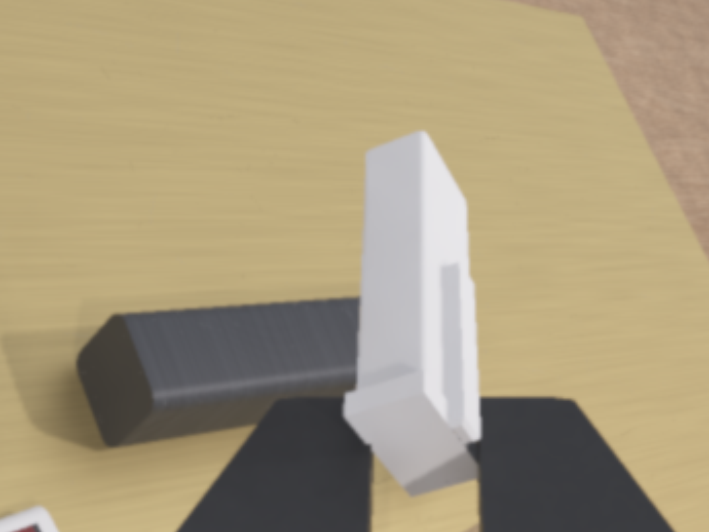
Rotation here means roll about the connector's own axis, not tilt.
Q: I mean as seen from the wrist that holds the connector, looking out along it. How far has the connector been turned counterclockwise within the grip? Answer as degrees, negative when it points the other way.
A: +24.9
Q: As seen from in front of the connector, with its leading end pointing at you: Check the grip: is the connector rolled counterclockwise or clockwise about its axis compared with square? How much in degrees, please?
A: 24.9° clockwise
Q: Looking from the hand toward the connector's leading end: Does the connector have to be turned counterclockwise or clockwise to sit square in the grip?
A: Clockwise
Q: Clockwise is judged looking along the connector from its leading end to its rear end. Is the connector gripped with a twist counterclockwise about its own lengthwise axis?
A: No
